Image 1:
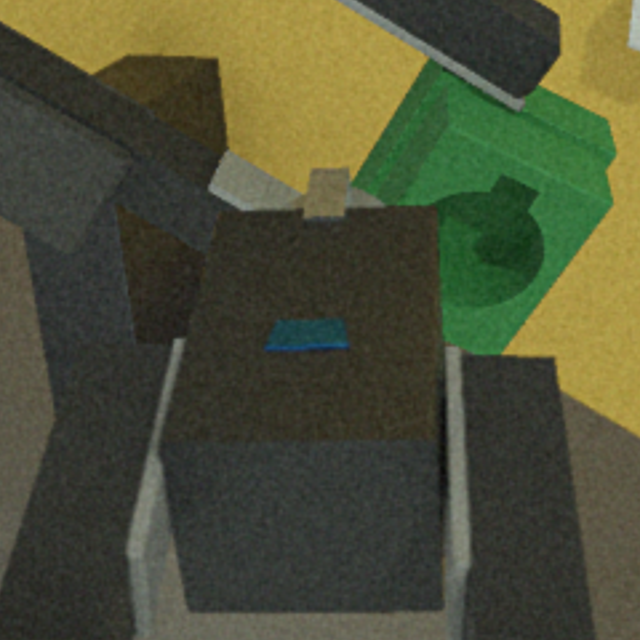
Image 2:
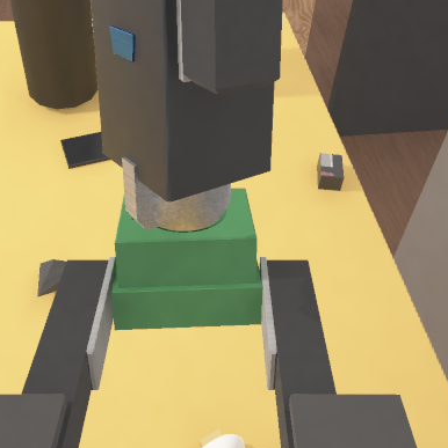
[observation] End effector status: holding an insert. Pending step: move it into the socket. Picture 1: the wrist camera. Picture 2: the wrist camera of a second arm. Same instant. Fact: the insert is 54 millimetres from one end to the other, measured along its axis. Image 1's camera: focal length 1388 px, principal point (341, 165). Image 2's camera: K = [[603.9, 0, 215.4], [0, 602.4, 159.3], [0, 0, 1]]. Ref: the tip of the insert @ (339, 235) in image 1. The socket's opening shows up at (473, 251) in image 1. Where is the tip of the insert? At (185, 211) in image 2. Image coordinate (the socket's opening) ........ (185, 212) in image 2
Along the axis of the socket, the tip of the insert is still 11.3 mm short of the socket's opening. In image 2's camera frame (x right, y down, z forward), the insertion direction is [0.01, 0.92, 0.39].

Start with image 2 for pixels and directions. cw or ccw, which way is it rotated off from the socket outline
ccw

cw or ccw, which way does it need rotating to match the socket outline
cw

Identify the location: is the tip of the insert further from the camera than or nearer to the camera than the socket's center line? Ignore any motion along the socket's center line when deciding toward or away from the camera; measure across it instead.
Nearer

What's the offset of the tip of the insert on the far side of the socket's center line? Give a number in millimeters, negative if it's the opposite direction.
-21.3

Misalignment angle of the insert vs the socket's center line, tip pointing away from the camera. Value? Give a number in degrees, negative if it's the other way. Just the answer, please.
1

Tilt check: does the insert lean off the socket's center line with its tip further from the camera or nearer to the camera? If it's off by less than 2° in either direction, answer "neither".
neither
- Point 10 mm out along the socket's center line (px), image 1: (476, 292)
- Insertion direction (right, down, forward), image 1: [0.04, -0.51, 0.86]
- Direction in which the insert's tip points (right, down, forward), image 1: [0.06, -0.51, 0.86]
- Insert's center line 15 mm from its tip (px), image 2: (183, 146)
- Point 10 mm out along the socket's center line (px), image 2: (184, 175)
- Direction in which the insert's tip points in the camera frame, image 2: [0.00, 0.91, 0.41]
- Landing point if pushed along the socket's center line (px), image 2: (186, 257)
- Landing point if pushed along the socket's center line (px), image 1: (342, 191)
